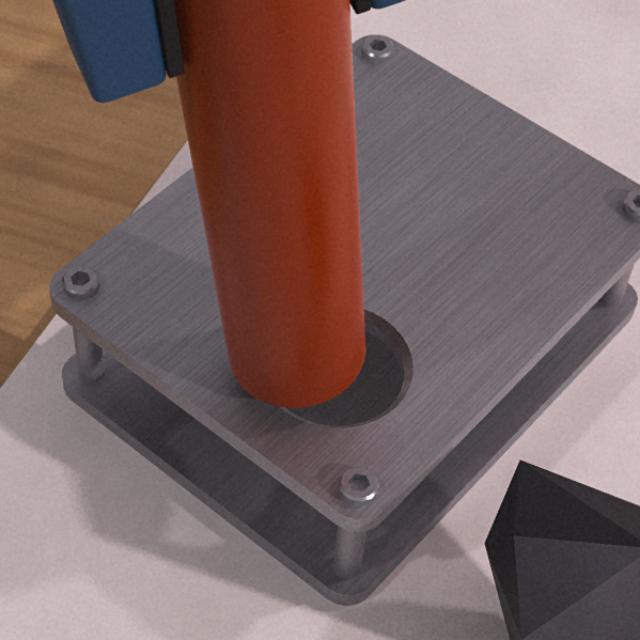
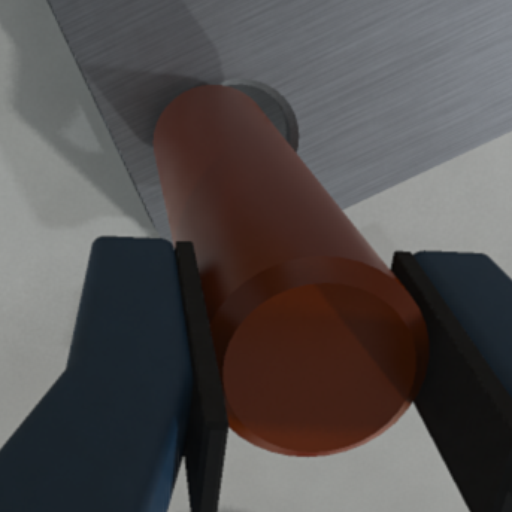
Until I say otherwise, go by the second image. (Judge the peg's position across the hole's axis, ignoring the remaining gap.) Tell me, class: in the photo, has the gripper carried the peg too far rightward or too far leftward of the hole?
It has carried it too far leftward.
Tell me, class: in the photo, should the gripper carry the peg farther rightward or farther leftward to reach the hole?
It should carry it farther rightward.
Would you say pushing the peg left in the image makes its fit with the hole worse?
Yes
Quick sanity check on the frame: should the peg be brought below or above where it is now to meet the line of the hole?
Below
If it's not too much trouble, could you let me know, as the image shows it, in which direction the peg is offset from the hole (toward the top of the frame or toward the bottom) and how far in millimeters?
Toward the top of the frame, 2 mm
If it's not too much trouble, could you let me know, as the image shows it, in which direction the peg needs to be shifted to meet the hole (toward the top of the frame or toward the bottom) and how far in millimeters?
Toward the bottom of the frame, 2 mm
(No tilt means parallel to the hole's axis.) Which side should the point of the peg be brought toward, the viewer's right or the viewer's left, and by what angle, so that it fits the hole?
The viewer's left, 7.0°
